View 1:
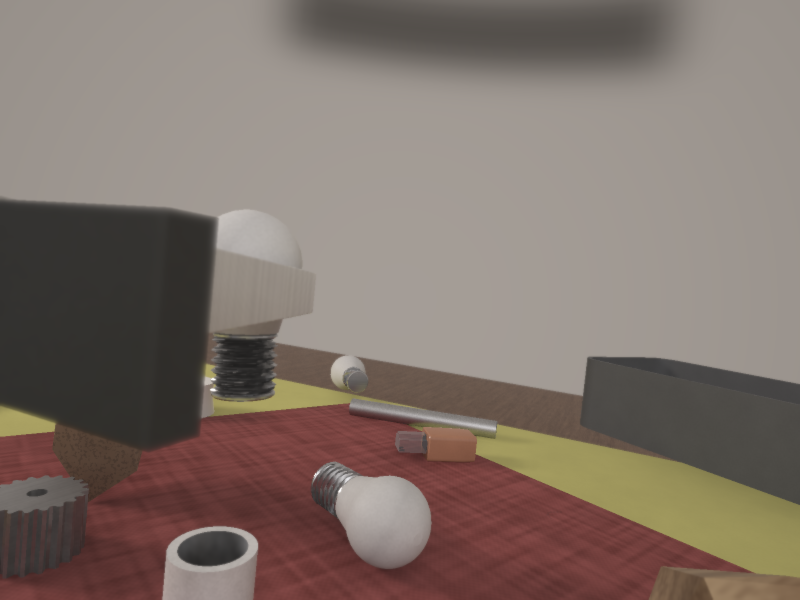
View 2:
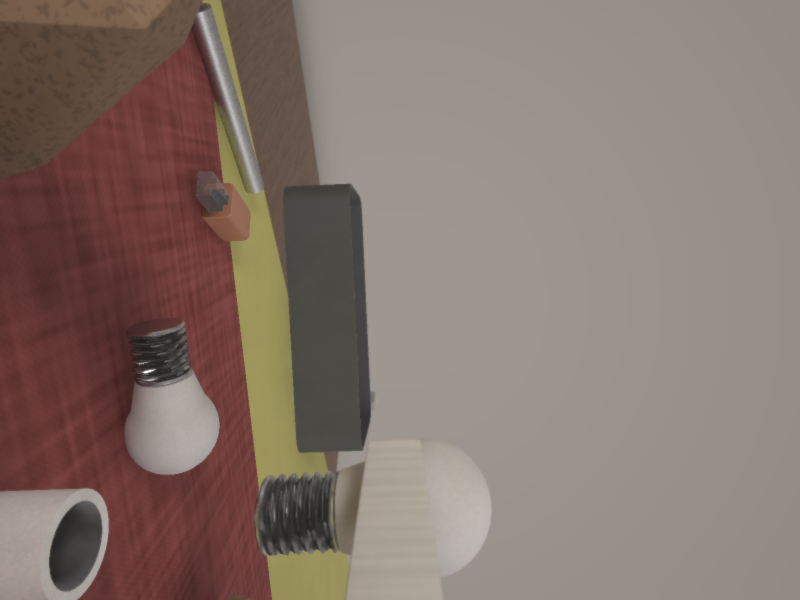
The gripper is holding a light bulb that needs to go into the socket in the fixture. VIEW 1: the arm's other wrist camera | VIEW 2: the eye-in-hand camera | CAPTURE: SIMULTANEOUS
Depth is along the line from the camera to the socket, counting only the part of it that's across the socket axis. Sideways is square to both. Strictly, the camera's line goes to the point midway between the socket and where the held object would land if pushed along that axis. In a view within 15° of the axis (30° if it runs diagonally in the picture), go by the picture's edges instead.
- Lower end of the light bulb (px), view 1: (243, 395)
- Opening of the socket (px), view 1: (213, 547)
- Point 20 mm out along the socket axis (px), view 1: (220, 471)
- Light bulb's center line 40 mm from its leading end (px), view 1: (249, 244)
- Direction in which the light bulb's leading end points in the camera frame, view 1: [-0.04, 1.00, 0.02]
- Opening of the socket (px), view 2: (77, 544)
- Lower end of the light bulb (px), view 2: (266, 514)
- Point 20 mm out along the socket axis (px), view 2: (171, 541)
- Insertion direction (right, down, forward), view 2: [-1.00, 0.04, 0.02]
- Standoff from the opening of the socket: 39 mm
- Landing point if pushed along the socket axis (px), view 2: (91, 520)
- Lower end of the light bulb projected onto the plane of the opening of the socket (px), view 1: (230, 538)

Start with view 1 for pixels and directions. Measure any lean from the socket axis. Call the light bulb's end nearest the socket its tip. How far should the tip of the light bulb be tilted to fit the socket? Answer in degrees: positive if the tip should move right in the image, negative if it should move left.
-3°

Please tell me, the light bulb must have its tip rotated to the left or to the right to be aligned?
To the left.

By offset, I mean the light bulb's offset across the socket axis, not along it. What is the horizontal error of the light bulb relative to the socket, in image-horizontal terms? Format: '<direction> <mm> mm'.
right 4 mm

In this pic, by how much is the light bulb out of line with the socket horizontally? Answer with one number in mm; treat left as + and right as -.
-4 mm

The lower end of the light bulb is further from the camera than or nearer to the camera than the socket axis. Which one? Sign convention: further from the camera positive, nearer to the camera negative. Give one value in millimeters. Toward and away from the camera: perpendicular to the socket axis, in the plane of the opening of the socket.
4

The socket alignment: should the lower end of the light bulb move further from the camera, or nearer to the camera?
Nearer

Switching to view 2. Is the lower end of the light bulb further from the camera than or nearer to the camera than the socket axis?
Further

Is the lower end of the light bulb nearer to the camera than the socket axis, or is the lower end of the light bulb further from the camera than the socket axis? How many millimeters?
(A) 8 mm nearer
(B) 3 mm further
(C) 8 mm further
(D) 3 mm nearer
B

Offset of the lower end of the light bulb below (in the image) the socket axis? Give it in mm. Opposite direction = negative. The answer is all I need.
-5

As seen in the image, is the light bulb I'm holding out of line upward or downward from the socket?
upward

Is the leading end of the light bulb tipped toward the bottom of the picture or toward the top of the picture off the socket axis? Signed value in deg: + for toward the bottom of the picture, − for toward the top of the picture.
1

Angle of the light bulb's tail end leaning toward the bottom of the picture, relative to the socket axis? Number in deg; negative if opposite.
-1
